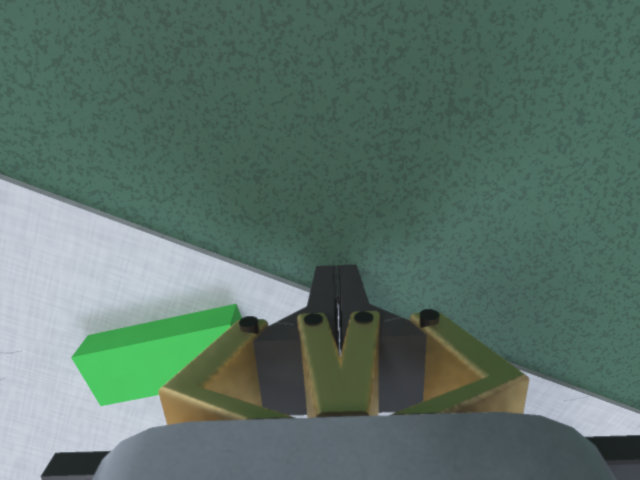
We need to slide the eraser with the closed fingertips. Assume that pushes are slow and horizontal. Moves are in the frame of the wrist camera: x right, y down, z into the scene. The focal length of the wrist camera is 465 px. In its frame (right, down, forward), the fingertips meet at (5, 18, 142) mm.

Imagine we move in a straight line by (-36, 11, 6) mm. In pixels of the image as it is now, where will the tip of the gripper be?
(225, 330)

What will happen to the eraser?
It slides along with almost no turn.
